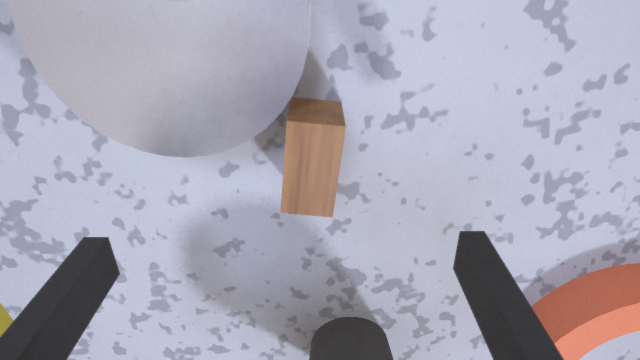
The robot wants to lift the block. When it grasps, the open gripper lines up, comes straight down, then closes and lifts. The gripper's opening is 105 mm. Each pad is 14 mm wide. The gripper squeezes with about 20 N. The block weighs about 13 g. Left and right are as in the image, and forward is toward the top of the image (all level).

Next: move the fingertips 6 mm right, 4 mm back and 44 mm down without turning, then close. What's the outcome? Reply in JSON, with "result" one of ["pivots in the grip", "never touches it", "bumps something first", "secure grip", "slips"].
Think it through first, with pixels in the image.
Open fingertips: [178, 191] and [435, 187]
Their height above the table: 15 mm
Way in: clear.
The fingers overlap it by 13 mm from their tips.
Width at the pads: 21 mm
Once gripped, the pads press on it head-on.
Weight: about 13 g
Center of mass: [311, 156], 15 mm horizontally from the middle of where it's gripped
The pads can hold that.
Answer: {"result": "secure grip"}

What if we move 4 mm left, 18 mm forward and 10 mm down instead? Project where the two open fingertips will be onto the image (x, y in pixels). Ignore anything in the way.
[104, 185] and [441, 180]

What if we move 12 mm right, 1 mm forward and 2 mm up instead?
[151, 252] and [495, 247]

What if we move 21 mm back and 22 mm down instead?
[154, 260] and [429, 256]

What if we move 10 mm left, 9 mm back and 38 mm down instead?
[138, 209] and [398, 205]

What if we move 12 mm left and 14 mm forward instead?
[64, 215] and [421, 209]

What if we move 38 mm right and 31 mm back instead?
[248, 322] and [550, 318]
